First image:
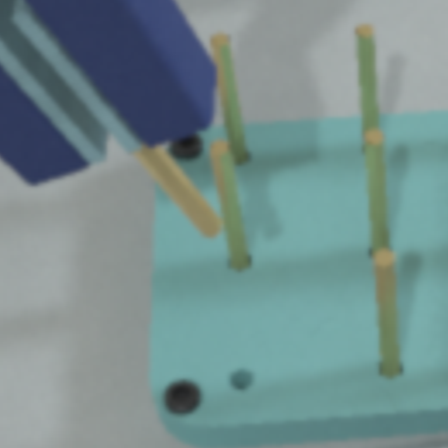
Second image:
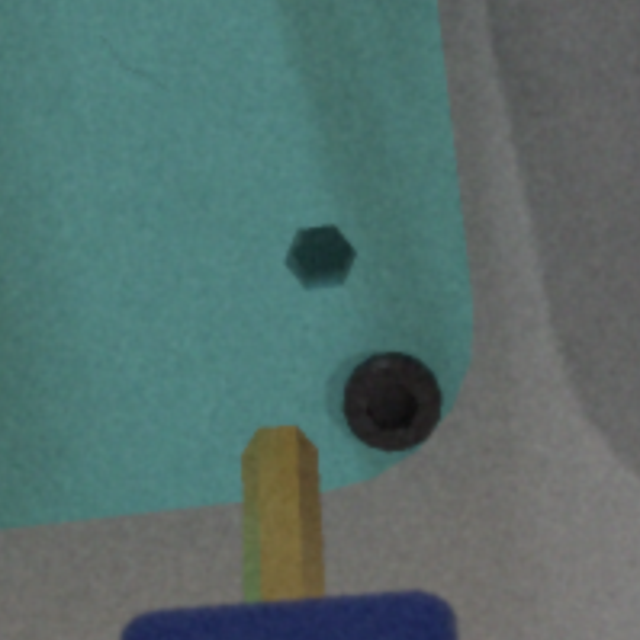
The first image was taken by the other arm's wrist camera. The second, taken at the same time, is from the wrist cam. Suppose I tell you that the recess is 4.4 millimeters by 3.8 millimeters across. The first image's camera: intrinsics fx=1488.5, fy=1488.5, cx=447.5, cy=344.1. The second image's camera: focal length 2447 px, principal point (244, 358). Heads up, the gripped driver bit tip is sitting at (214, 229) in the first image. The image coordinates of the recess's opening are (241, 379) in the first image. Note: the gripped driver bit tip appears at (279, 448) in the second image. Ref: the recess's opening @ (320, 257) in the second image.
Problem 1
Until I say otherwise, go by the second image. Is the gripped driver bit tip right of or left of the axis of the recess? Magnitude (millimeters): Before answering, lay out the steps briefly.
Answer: Tip at (279, 448), recess at (320, 257)
Gap along the axis ≈ 35.0 mm
Pushed straight in, it lands at (297, 259)
Its miss has a component of 22.9 px left
Scale that way ≈ 16.78 px/mm
Offset = 22.9 / 16.78 = 1.4 mm
Answer: Left, 1.4 mm

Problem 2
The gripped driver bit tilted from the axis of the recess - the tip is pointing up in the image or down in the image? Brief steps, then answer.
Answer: Tip at (279, 448)
10 mm back along its center line: (284, 599)
If it were straight, that would be at (272, 525)
The difference has a component of 79.8 px down in the image
At about 21.88 px/mm, that's 79.8 / 21.88 = 3.6 mm
Its back end leans asin(3.6 / 10) = 21° that way, so its tip points up in the image
Answer: Up

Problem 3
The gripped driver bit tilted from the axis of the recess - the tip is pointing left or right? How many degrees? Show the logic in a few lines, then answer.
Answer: Tip at (279, 448)
10 mm back along its center line: (284, 599)
If it were straight, that would be at (272, 525)
The difference has a component of 12.1 px right
At about 23.57 px/mm, that's 12.1 / 23.57 = 0.5 mm
Its back end leans asin(0.5 / 10) = 3° that way, so its tip points left
Answer: Left, 3 degrees
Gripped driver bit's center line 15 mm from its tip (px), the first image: (159, 164)
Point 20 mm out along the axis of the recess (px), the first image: (226, 302)
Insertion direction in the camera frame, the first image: [0.00, 0.59, 0.81]
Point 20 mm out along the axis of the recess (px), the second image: (314, 354)
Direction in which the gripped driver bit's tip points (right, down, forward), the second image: [-0.01, -0.62, 0.79]
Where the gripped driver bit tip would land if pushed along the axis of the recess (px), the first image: (242, 372)

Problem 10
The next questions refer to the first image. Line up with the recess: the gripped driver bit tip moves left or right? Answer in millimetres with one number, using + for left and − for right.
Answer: 0.3

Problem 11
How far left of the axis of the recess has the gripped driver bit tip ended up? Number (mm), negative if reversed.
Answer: -0.3

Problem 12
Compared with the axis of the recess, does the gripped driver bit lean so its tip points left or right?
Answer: Right
